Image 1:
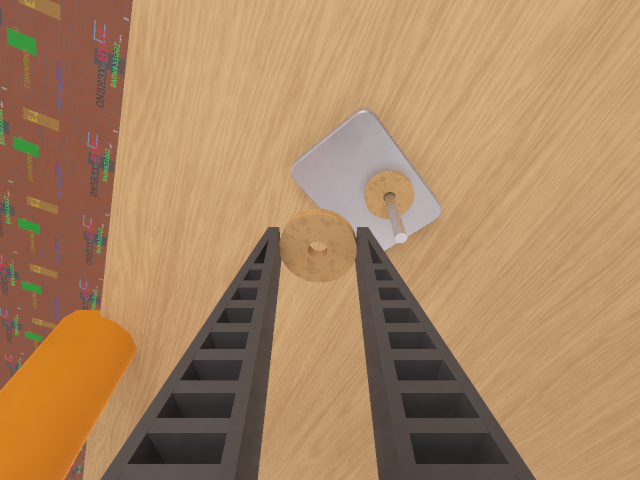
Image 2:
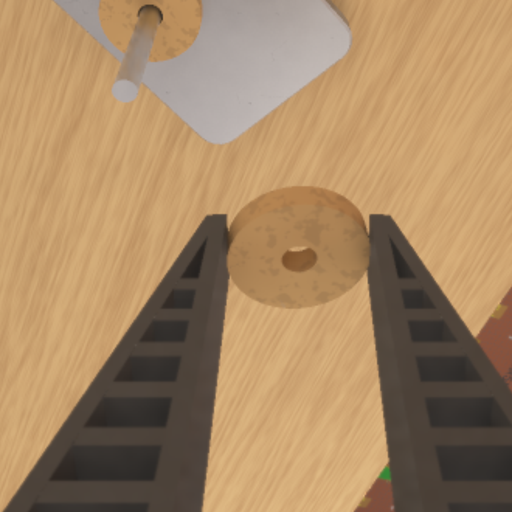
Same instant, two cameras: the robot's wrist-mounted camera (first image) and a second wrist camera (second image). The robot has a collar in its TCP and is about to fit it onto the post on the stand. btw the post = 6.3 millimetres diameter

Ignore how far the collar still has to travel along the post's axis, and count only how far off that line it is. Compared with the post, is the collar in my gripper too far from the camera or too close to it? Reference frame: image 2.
It's too far from the camera.
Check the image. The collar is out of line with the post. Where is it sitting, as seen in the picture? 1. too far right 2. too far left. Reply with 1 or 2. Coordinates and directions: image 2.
1
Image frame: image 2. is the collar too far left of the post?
no
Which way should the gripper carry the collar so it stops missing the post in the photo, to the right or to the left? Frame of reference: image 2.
It should carry it to the left.
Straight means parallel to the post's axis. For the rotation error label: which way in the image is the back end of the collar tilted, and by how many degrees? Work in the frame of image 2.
Right, 3°
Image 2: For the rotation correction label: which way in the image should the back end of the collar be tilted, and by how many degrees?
Left, 3°
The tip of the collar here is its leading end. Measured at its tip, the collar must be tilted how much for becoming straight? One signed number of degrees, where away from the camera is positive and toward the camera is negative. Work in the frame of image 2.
+5°
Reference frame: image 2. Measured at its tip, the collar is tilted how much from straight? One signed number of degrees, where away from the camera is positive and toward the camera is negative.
-5°
